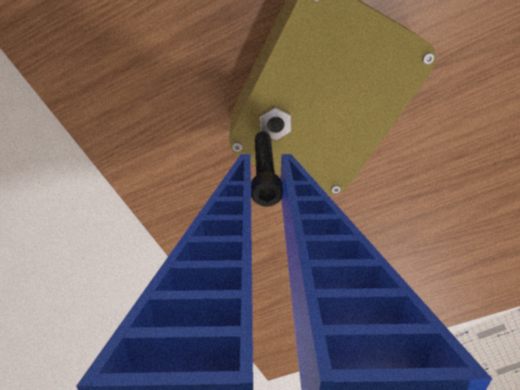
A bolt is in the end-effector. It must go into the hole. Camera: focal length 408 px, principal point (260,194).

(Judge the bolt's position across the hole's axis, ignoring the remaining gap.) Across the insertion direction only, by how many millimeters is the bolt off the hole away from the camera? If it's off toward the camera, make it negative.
+6.1 mm

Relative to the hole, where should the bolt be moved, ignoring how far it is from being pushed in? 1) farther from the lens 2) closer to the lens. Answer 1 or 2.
2

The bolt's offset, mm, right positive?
-6.8 mm
